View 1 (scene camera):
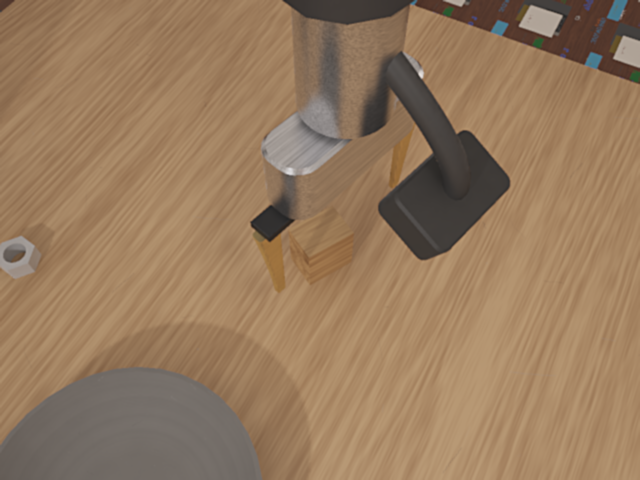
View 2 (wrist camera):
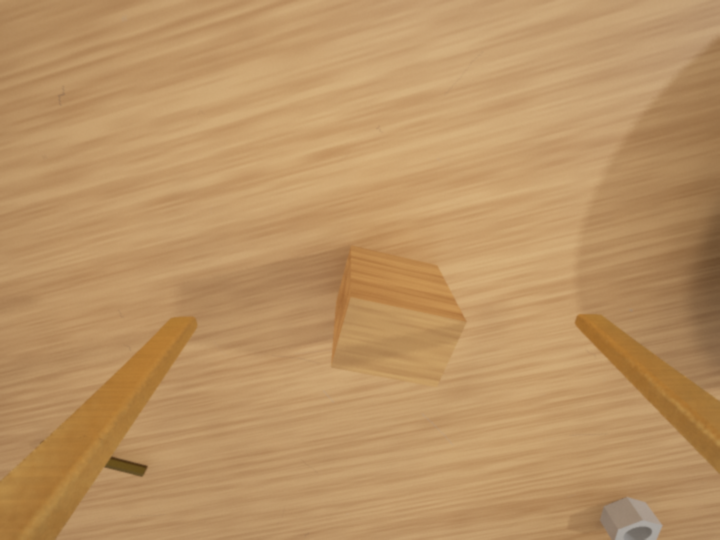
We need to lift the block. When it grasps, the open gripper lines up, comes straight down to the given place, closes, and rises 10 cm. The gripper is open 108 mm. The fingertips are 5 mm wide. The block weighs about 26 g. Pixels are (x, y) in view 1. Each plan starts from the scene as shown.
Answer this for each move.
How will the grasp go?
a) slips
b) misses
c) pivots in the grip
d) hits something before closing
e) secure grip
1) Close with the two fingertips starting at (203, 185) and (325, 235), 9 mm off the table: d
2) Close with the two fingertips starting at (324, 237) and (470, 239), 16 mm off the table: d
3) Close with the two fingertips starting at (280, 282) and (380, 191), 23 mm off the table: e
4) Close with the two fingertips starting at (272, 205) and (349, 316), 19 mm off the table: e
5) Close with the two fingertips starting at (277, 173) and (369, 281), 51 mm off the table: b
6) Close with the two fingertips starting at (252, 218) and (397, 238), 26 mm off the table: a
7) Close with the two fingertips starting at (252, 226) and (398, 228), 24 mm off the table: a
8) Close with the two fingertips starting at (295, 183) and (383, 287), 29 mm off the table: e
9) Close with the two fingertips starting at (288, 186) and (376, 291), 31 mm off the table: e
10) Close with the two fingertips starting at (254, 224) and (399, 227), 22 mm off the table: a
